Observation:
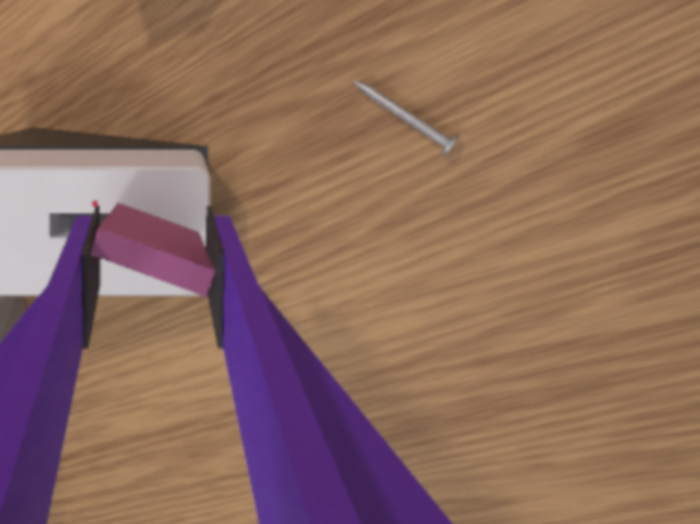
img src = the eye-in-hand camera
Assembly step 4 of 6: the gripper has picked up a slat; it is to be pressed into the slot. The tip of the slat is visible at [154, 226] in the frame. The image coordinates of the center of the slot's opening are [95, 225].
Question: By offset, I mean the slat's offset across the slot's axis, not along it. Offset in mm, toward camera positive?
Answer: 2.9 mm
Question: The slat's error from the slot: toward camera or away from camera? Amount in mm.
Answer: Toward camera, 2.9 mm.
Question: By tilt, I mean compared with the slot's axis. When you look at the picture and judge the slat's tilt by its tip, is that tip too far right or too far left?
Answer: The tip is too far right.
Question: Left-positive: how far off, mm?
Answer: -16.9 mm
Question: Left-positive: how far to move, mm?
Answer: 16.9 mm
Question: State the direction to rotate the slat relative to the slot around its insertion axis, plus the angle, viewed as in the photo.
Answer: counterclockwise, 20°
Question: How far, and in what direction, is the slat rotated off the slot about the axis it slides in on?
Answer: 20 degrees clockwise
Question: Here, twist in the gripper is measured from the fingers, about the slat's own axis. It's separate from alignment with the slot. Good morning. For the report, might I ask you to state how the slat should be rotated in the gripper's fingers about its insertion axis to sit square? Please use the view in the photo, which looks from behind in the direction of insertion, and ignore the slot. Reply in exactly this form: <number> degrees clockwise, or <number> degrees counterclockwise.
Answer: 20 degrees counterclockwise
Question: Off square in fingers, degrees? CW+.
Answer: +20°
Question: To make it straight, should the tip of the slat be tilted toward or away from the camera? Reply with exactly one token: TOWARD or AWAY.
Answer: TOWARD
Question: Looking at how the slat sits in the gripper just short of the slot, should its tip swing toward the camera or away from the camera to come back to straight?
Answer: Its tip should swing 11° toward the camera.
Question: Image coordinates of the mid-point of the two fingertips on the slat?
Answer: [153, 245]
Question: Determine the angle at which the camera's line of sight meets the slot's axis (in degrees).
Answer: 19°
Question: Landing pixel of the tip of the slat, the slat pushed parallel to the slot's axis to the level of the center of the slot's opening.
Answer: [154, 223]
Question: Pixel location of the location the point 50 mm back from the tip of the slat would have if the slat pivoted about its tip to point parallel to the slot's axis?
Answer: [155, 301]
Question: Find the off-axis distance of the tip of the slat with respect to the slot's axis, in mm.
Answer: 17.2 mm
